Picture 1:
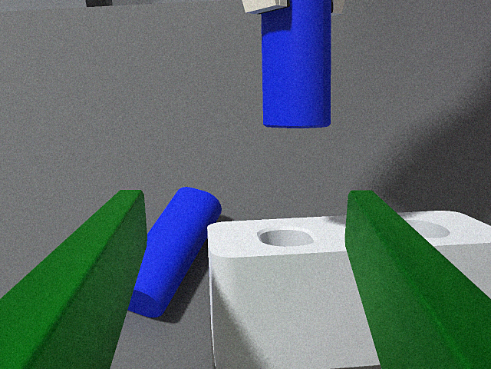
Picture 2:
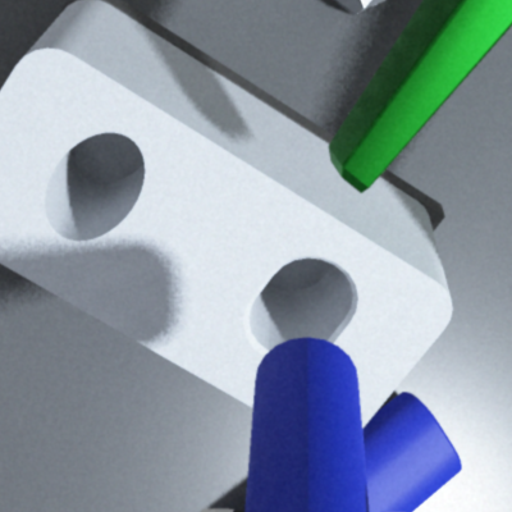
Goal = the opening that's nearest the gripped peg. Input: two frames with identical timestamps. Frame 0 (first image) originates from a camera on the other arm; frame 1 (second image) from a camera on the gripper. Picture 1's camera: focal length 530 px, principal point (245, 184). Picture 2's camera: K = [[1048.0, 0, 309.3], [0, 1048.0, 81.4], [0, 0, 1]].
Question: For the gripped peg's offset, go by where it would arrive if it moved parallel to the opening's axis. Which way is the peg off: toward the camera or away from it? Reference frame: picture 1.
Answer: Toward the camera, 5 mm.
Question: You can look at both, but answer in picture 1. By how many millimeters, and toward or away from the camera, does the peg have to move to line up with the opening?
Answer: 5 mm away from the camera.
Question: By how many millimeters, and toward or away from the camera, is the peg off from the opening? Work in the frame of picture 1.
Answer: 5 mm toward the camera.
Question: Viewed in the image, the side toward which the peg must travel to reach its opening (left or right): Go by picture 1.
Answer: Left
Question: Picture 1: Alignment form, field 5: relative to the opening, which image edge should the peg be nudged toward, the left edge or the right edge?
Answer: Left edge
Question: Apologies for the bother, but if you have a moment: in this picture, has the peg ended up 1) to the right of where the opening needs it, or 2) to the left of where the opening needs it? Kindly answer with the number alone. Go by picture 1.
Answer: 1
